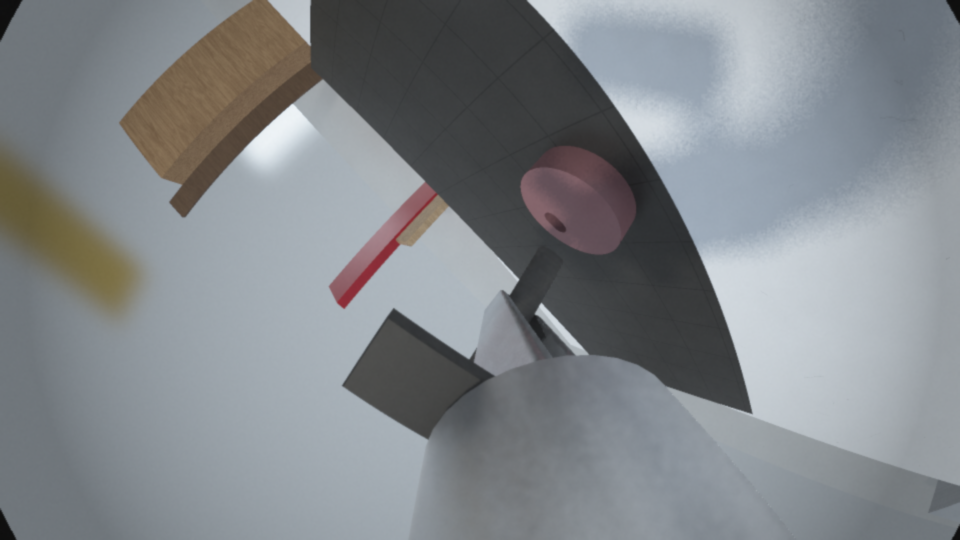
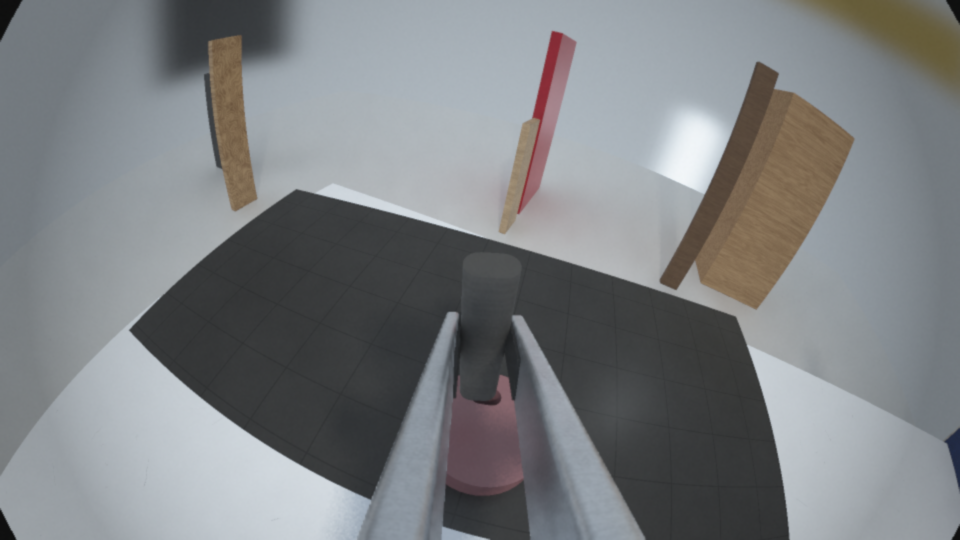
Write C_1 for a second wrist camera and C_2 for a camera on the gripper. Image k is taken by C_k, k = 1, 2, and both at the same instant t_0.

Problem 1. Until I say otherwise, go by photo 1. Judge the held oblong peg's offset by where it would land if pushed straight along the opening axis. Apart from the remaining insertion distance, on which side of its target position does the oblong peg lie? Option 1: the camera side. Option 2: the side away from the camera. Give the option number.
1
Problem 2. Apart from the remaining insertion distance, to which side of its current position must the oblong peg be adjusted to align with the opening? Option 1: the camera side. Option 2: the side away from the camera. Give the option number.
2
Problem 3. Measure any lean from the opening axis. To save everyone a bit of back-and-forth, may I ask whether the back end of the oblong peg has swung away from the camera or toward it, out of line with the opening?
Toward
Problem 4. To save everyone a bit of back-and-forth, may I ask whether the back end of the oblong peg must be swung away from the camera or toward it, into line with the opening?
Away
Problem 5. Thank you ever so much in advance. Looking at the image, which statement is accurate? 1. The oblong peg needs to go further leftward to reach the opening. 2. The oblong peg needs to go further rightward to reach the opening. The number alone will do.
1
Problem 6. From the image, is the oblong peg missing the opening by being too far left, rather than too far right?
No
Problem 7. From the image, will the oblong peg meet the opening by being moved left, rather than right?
Yes
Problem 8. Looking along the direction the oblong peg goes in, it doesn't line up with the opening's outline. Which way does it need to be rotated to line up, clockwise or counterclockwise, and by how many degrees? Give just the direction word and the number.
clockwise 4
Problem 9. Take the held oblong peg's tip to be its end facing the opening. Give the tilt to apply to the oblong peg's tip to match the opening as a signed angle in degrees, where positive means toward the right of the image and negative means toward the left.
+6°
